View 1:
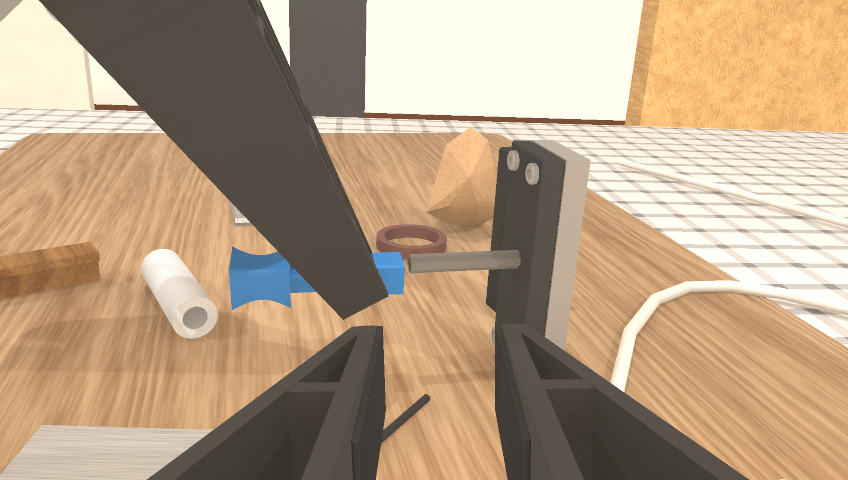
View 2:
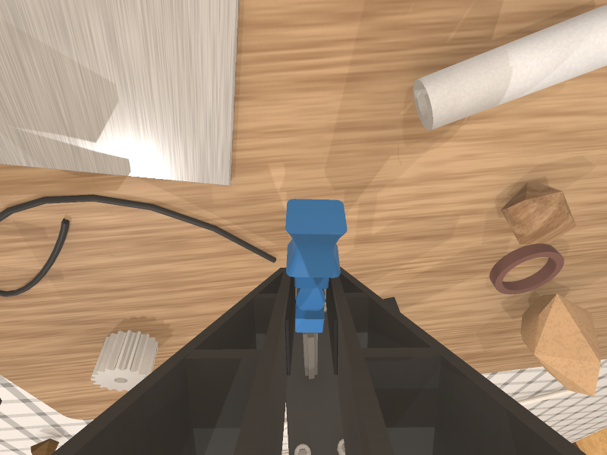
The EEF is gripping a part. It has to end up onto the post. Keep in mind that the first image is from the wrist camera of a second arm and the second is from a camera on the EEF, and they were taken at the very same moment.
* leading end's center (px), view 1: (401, 272)
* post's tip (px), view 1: (409, 263)
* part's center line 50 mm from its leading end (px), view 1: (243, 277)
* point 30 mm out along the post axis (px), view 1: (316, 268)
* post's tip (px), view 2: (310, 330)
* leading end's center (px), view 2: (308, 320)
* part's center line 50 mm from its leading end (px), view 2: (315, 224)
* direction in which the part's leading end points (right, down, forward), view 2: [-0.03, 0.75, 0.67]
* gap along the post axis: 2.4 mm
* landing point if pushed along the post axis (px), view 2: (308, 324)
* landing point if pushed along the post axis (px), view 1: (409, 272)
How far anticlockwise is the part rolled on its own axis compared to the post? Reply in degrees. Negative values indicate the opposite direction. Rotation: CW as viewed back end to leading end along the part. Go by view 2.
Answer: -5.9
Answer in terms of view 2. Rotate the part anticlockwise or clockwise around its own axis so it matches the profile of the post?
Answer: anticlockwise
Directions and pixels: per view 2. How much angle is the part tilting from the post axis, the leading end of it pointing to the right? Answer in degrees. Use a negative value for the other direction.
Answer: -2.9
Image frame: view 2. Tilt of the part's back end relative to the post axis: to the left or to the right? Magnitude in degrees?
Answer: right, 2.9 degrees
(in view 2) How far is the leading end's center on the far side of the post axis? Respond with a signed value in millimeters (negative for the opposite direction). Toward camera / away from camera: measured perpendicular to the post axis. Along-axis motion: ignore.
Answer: 3.0
